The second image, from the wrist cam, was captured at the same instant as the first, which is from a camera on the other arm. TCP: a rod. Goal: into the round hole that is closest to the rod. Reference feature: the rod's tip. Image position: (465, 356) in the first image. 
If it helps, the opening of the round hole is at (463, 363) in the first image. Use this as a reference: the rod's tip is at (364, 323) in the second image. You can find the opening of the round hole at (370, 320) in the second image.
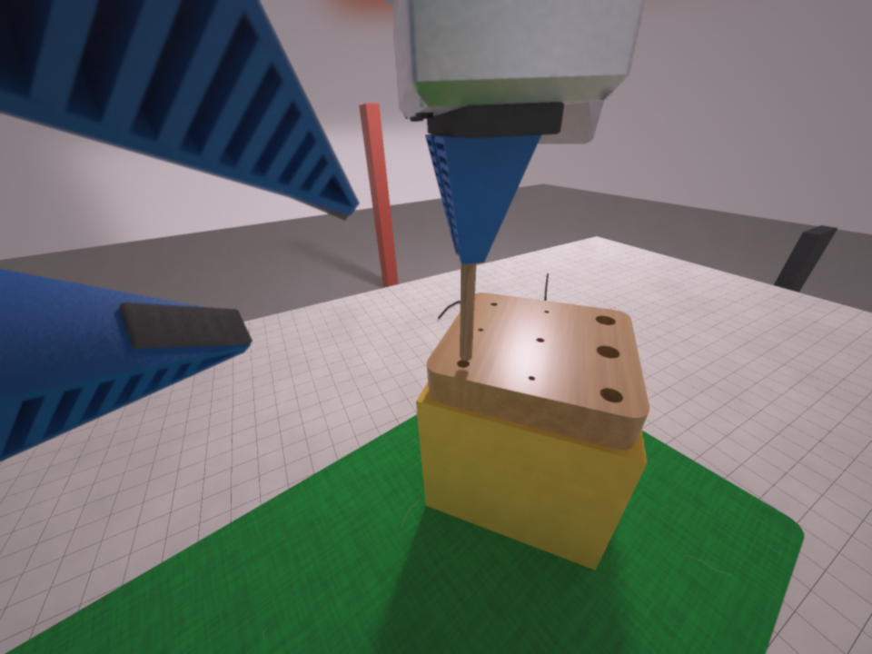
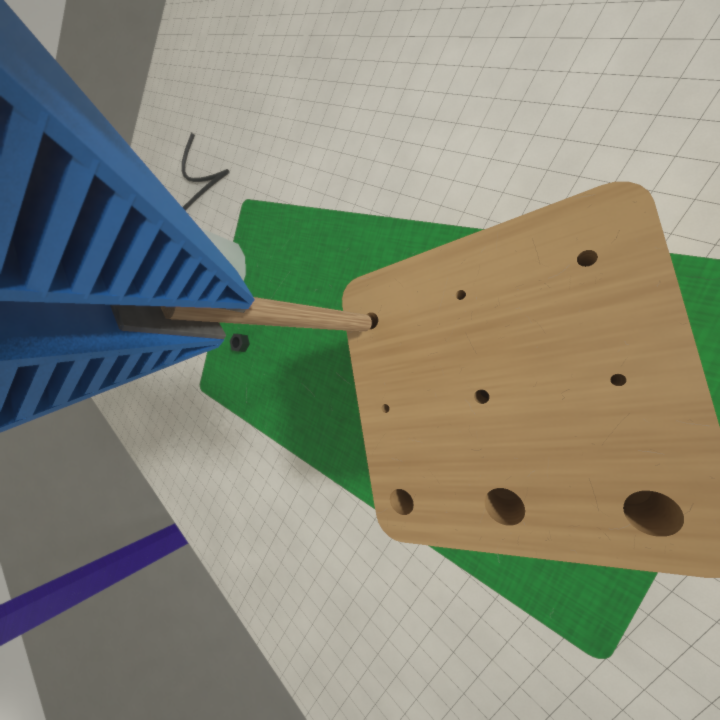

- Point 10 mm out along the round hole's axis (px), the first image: (463, 348)
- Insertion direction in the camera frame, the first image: [0.04, 0.85, 0.52]
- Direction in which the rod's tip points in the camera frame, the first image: [0.03, 0.79, 0.61]
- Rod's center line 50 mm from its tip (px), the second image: (250, 310)
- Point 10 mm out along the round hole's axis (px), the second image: (358, 317)
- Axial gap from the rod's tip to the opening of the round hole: 5 mm
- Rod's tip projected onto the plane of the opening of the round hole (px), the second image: (370, 324)
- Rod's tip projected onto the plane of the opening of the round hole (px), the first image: (465, 364)
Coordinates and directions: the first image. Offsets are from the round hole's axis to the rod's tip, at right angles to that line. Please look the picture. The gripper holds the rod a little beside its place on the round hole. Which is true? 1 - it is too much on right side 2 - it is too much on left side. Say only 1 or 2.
1
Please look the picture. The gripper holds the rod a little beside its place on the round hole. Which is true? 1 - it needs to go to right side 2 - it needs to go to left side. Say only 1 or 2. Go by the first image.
2
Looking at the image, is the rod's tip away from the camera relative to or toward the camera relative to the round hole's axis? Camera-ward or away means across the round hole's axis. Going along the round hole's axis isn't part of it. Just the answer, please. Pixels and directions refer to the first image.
Toward
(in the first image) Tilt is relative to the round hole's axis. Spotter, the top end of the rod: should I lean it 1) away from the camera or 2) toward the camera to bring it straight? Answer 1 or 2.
1
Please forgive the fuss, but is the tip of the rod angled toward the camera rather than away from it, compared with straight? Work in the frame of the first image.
No
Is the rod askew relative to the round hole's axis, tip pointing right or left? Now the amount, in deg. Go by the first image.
Left, 1°
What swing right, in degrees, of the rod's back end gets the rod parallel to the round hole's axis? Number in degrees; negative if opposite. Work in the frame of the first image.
-1
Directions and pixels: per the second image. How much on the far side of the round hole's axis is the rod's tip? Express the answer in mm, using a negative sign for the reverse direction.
0
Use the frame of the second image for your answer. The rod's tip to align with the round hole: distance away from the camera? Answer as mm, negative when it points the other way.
0
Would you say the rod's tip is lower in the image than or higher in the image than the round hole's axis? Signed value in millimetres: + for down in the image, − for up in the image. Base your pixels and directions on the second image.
1
